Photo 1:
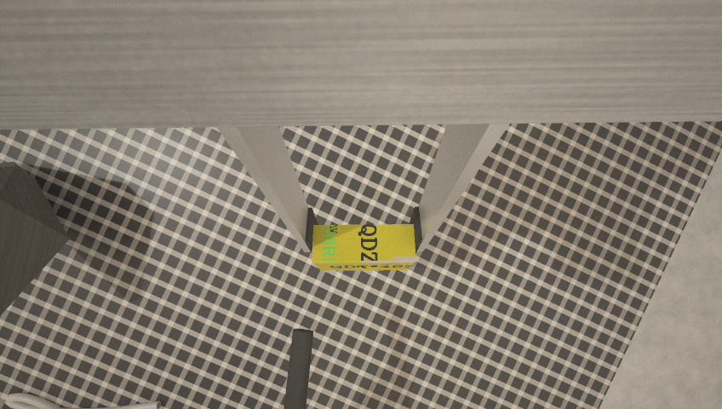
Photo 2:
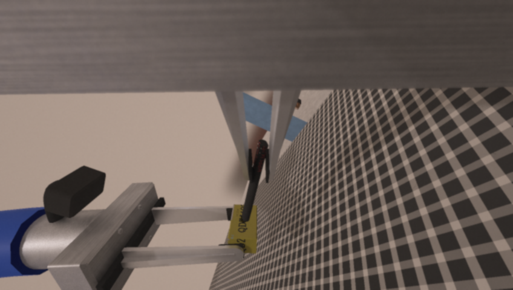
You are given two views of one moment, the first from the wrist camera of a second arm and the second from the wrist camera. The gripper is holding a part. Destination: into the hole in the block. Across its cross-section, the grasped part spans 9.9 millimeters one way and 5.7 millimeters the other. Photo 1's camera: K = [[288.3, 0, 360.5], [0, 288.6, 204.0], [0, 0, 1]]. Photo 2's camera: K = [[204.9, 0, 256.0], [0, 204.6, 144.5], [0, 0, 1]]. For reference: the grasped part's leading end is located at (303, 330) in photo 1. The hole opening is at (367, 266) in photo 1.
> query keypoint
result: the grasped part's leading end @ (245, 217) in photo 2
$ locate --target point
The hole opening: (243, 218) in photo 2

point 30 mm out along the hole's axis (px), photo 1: (368, 333)
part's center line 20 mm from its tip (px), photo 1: (298, 377)
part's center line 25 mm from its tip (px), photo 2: (251, 193)
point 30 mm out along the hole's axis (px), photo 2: (244, 193)
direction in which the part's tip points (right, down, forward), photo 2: [-0.20, 0.87, 0.45]
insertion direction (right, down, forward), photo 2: [-0.05, 0.92, 0.38]
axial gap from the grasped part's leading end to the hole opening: 28.7 mm
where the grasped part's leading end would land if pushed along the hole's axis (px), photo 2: (244, 243)
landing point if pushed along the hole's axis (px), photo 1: (306, 268)
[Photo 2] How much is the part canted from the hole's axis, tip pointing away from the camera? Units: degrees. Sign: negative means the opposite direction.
5.1
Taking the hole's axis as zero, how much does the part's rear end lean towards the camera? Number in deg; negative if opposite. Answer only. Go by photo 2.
5.1
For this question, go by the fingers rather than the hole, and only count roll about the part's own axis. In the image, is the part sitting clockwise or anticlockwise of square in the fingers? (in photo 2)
anticlockwise
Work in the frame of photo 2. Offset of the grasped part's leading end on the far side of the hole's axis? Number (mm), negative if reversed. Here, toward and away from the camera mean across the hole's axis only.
-30.2
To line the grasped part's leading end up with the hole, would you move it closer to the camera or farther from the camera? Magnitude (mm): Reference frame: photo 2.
30.2 mm farther
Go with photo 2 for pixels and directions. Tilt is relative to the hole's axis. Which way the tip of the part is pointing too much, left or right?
It points too much to the left.
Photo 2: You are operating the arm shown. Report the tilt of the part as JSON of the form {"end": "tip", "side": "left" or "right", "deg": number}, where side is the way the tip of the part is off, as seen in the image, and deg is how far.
{"end": "tip", "side": "left", "deg": 8.4}
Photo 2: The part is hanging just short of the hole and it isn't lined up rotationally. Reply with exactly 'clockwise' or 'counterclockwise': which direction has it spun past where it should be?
counterclockwise
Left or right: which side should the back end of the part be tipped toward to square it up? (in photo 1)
Right
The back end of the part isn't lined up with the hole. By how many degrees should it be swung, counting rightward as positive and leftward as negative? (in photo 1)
+4.0°
